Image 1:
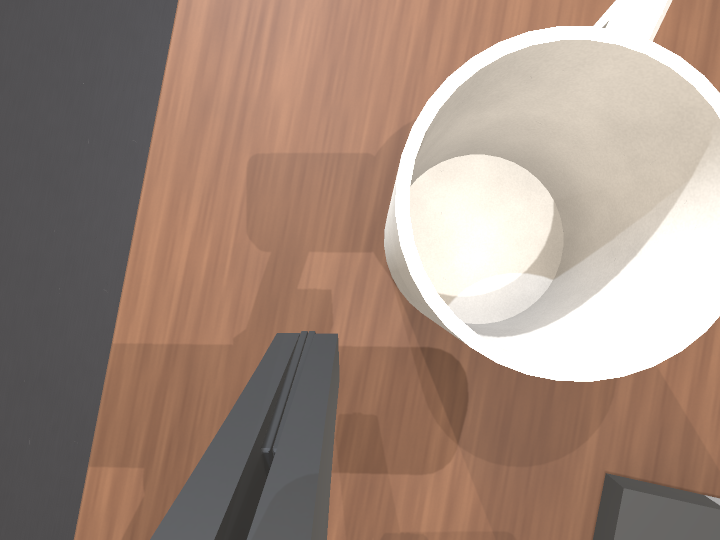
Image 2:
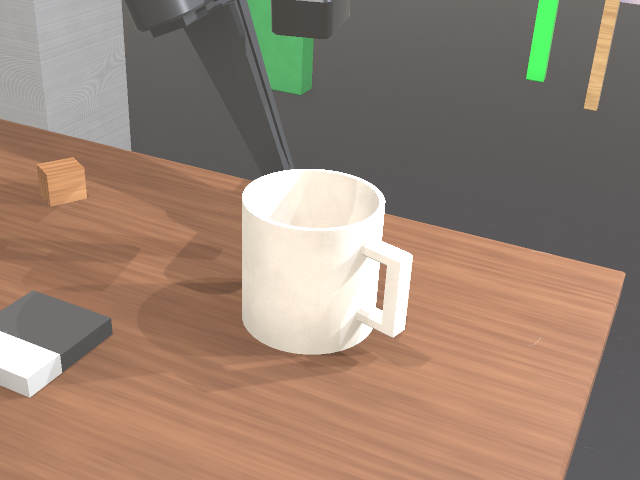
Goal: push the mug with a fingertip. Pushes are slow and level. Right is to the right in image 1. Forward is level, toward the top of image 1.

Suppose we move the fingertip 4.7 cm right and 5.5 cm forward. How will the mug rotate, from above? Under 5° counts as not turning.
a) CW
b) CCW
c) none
a
